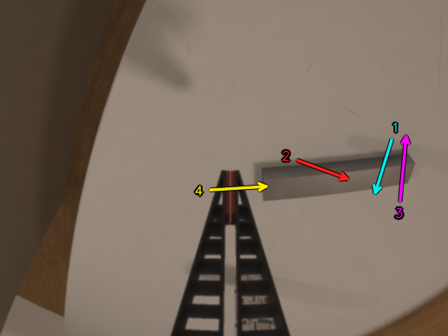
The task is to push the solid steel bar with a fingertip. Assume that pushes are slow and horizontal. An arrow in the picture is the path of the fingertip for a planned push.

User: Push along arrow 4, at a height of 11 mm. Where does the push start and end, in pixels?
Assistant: From [210, 189] to [265, 186]

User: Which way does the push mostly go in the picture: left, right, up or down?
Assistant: right

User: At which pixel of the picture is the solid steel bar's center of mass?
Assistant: [342, 177]

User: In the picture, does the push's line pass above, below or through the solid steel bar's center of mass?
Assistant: Through it

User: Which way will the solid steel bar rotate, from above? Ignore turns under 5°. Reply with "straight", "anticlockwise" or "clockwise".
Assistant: straight
